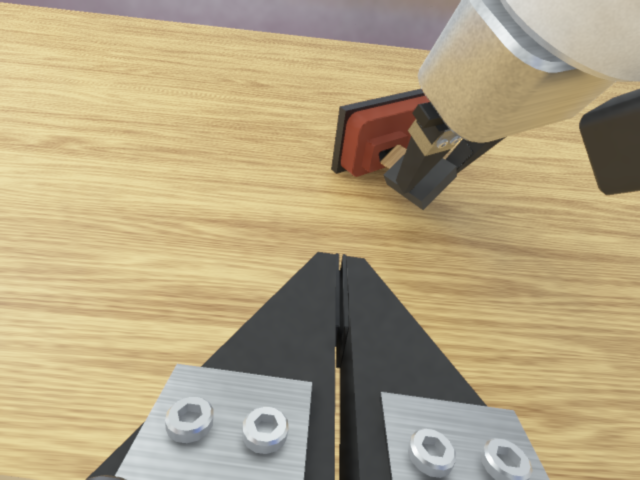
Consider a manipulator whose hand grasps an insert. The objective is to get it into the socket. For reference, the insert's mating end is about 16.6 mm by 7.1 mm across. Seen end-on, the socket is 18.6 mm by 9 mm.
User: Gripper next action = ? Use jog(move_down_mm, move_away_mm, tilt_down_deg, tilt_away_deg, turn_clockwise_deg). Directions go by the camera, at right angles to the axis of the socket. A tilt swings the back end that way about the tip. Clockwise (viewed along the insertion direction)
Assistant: jog(-0.5, 0.1, 2, -4, 32)
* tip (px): (390, 156)
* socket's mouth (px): (388, 154)
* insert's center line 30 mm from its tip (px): (426, 180)
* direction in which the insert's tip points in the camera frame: [-0.62, -0.59, 0.52]
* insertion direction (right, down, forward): [-0.57, -0.61, 0.56]
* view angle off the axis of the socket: 55°
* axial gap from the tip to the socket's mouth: 0.0018 m
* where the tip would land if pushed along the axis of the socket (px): (388, 154)
